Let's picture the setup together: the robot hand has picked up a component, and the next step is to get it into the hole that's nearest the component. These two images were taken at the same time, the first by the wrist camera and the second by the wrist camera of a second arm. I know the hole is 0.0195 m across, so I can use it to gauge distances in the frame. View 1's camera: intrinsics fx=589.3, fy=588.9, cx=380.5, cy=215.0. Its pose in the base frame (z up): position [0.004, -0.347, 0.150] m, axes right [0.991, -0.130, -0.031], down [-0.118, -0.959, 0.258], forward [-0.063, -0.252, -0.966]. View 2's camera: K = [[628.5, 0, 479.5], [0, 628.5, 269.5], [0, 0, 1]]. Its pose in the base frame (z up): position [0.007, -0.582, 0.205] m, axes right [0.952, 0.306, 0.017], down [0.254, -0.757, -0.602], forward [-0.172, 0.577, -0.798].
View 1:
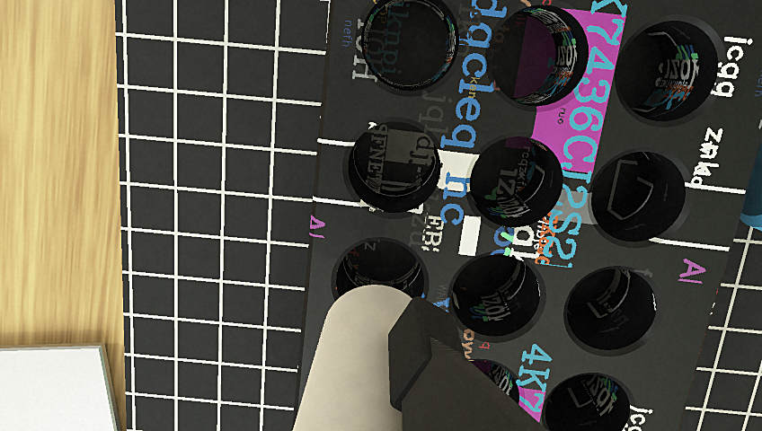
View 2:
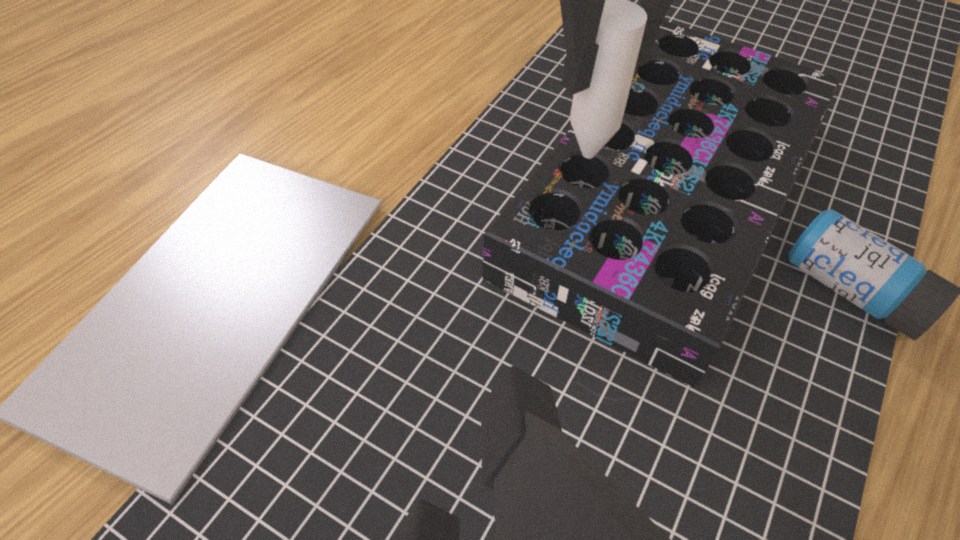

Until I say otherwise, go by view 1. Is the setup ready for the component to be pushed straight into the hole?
Yes. It's lined up and straight, so slide it straight in.
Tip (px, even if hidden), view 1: (379, 296)
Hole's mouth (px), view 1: (379, 284)
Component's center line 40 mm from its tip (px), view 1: (369, 407)
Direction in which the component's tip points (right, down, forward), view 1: [0.03, -0.26, 0.97]
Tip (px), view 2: (588, 154)
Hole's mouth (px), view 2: (585, 168)
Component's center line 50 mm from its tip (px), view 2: (611, 39)
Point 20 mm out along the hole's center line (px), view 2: (593, 129)
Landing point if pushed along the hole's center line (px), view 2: (585, 168)
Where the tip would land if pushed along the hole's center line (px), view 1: (380, 283)
